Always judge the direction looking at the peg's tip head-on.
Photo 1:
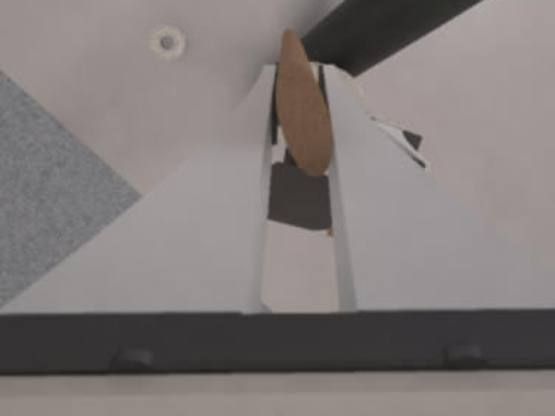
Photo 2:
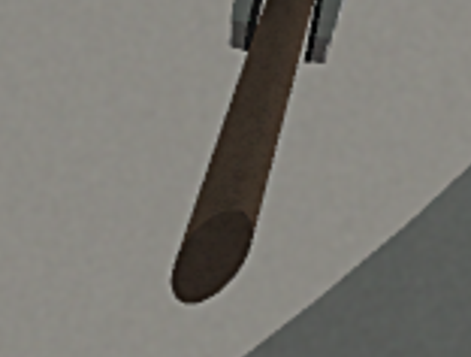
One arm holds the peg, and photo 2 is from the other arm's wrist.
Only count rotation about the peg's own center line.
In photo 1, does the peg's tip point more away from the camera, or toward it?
Away
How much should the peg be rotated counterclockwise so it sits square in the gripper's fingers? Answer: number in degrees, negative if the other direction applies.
14.4
